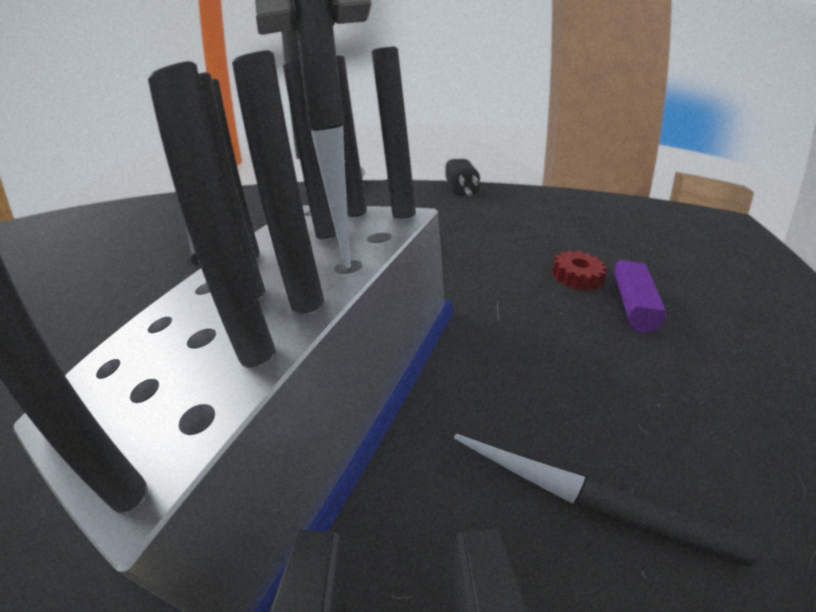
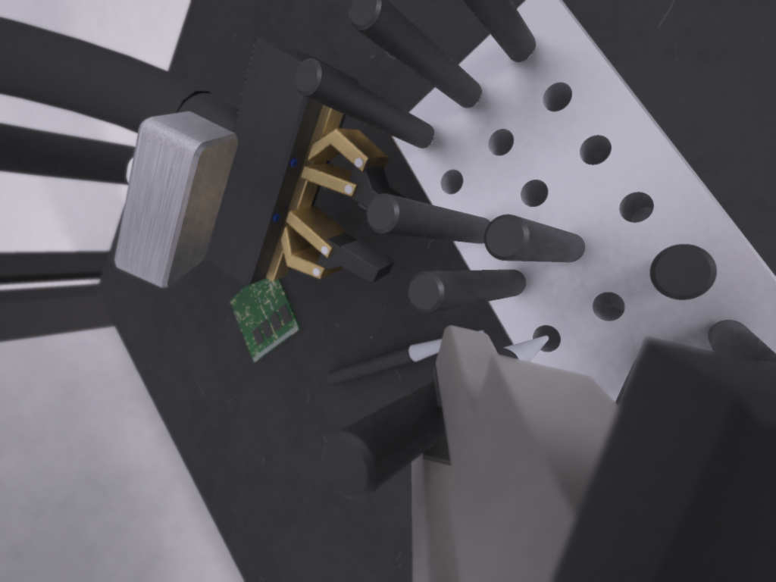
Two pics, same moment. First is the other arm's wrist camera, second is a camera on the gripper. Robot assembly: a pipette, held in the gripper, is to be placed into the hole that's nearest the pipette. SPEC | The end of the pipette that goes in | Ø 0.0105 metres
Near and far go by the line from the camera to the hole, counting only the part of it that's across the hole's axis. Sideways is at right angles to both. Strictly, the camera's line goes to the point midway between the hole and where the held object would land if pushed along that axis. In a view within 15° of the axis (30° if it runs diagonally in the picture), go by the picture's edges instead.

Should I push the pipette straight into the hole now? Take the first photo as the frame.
Yes. It's lined up and straight, so guide it straight in.
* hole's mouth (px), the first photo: [348, 266]
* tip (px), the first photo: [347, 266]
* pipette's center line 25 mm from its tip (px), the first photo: [337, 202]
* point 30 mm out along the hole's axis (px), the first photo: [333, 189]
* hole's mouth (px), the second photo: [546, 338]
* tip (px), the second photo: [546, 338]
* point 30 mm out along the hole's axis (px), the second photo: [525, 350]
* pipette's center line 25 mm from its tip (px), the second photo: [528, 349]
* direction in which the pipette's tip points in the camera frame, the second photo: [0.55, -0.08, 0.83]
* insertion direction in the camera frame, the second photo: [0.54, -0.05, 0.84]
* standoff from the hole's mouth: 0.2 mm
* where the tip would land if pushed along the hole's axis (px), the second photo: [546, 338]
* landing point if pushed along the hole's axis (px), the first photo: [347, 267]
